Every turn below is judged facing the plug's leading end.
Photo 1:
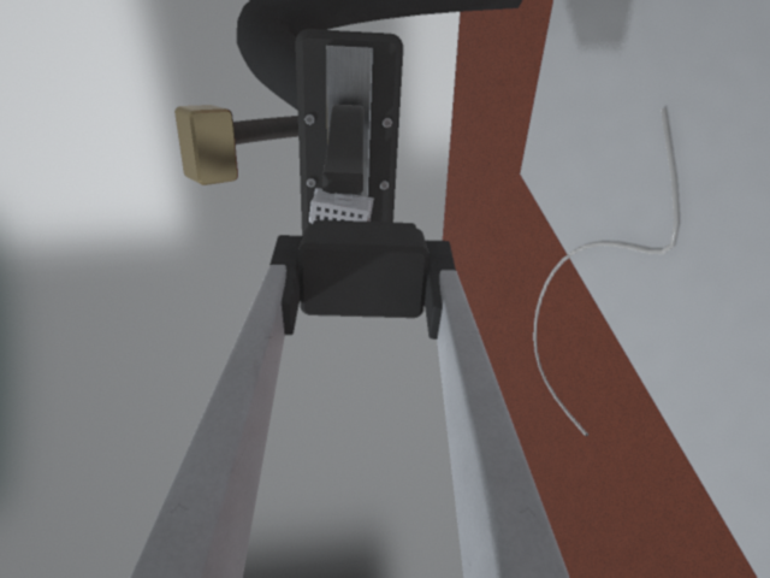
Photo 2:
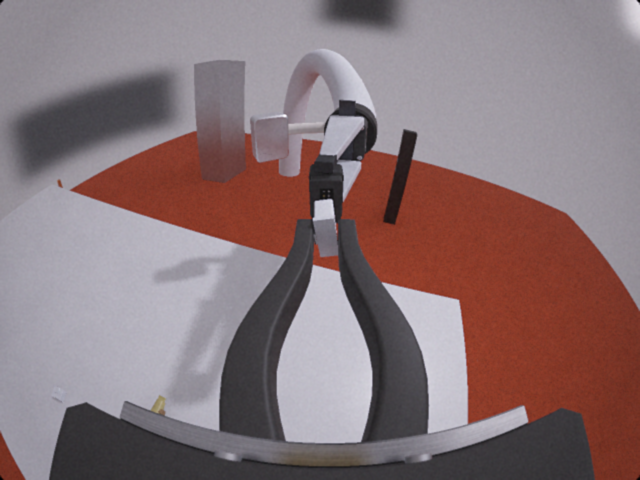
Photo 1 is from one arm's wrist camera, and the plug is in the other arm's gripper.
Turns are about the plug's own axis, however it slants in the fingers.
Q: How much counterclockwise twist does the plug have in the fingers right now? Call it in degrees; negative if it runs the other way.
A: -7
